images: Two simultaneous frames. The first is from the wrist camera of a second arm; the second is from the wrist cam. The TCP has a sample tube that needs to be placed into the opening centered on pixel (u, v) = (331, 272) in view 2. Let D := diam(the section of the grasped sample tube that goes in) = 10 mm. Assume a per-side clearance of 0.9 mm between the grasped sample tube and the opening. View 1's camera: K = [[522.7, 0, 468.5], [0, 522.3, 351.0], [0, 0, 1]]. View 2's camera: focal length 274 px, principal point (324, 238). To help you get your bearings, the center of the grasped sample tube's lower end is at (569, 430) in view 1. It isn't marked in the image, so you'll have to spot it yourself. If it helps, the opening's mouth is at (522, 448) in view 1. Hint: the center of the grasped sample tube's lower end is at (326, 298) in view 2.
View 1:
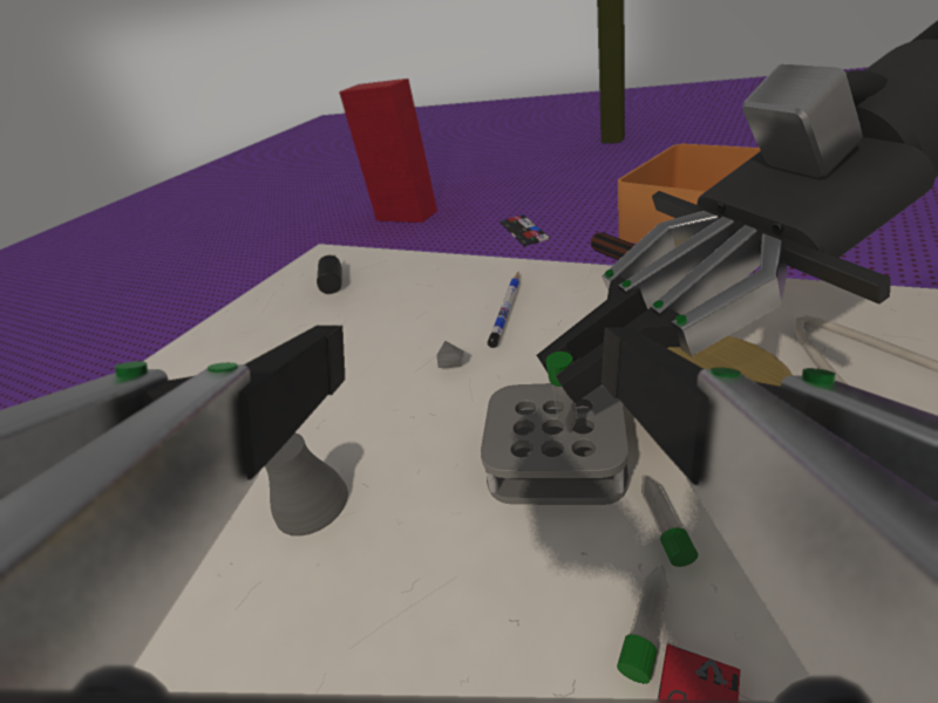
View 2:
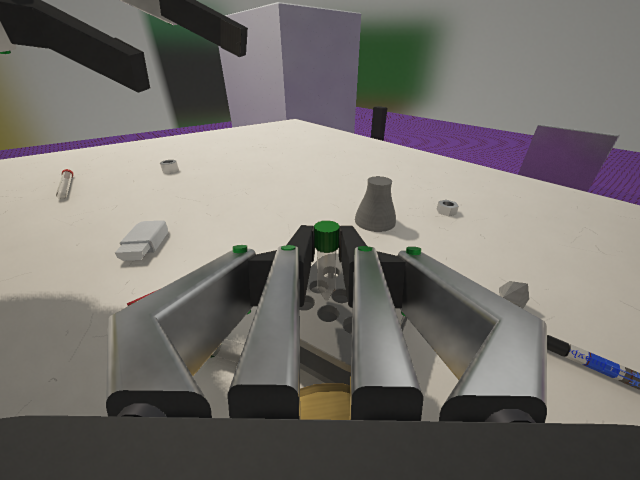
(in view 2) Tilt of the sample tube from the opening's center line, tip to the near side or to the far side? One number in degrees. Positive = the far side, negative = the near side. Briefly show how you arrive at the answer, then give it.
If it were straight, the sample tube would be seen about 44° from end-on
It's seen about 47° from end-on
Its tail end leans 47 - 44 = 3° to the far side, so its tip points to the near side
=> -3

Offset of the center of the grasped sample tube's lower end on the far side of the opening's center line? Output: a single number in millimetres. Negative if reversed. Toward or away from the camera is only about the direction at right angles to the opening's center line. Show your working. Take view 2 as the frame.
View 2: tip at (326, 298), opening at (331, 272)
View 1: tip at (569, 430), opening at (522, 448)
Let g be the gap along the axis, d the offset away from view 2's camera, and s the offset to the right in view 2
s ≈ -2.7 mm
In view 2 it looks -15.5 mm out along the axis: 0.76 g + 0.65 d + 0.01 s = -15.5
In view 1 it looks 25.9 mm across the axis (right is positive): -0.95 d - 0.32 s = 25.9
Solving: g = 2.2 mm, d = -26.4 mm
=> -26.4

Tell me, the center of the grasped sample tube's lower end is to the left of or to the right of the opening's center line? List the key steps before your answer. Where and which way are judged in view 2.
Tip at (326, 298), opening at (331, 272)
Gap along the axis ≈ 2.1 mm
Pushed straight in, it lands at (326, 301)
Its miss has a component of 4.3 px left
Scale that way ≈ 1.61 px/mm
Offset = 4.3 / 1.61 = 2.7 mm
=> left
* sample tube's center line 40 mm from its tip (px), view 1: (560, 372)
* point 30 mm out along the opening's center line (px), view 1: (514, 405)
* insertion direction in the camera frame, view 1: [0.17, 0.80, 0.57]
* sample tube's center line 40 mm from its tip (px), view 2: (326, 239)
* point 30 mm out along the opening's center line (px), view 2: (331, 233)
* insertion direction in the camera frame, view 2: [0.00, 0.84, 0.55]
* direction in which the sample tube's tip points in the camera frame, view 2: [0.00, 0.86, 0.51]
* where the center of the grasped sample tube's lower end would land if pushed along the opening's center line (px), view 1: (569, 433)

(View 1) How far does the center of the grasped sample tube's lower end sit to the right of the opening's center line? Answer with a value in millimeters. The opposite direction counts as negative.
+25.5

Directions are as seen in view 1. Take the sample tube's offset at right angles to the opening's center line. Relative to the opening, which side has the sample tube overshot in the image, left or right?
Right
